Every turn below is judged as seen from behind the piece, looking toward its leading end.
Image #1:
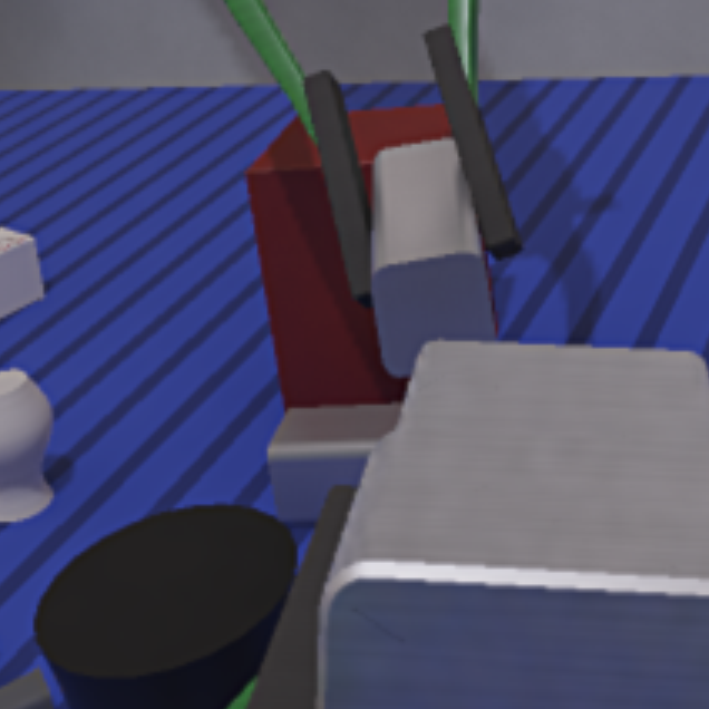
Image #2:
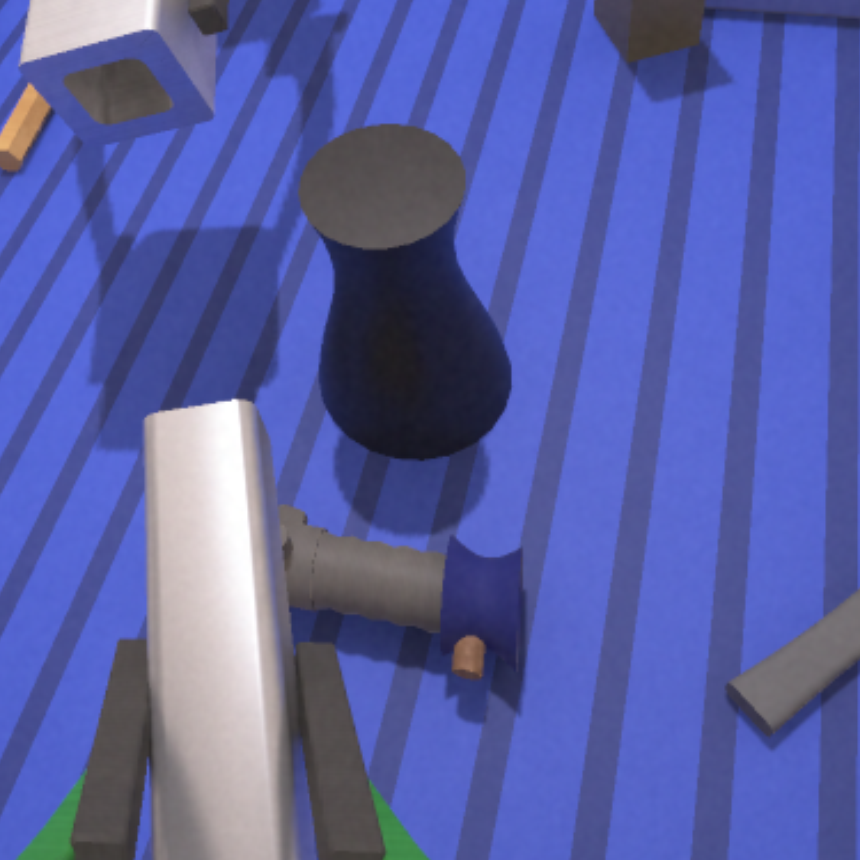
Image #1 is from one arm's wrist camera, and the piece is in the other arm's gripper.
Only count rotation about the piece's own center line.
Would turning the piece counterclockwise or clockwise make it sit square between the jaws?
Clockwise
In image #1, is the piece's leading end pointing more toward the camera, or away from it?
Toward
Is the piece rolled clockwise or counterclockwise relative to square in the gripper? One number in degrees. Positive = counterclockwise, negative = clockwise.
+12.1
